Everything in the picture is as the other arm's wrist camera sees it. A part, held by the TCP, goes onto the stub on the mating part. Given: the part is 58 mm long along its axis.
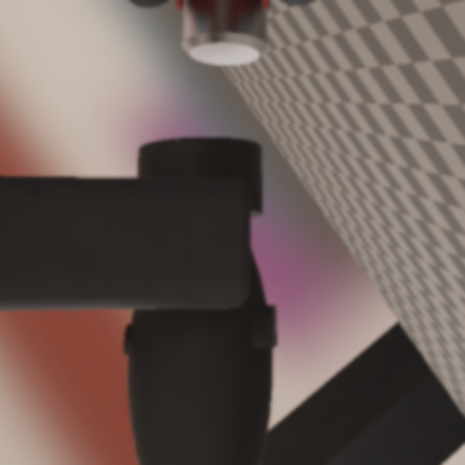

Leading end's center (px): [200, 147]
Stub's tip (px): [224, 54]
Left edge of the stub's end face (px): [189, 53]
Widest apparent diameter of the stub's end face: 70 px
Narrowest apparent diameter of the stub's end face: 22 px
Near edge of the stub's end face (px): [225, 43]
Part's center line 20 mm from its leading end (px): [200, 268]
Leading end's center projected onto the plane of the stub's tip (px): [204, 54]
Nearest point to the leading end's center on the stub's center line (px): [221, 146]
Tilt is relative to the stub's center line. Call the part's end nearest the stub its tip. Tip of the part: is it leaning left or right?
Left.
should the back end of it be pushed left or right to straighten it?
left
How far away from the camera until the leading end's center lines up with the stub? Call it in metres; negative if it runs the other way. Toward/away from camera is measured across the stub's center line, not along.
-0.0006
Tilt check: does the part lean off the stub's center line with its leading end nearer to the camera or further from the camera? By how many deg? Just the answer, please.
3 deg nearer
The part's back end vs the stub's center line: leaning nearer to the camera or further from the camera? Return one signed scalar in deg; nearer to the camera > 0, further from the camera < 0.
-3
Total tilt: 4 deg
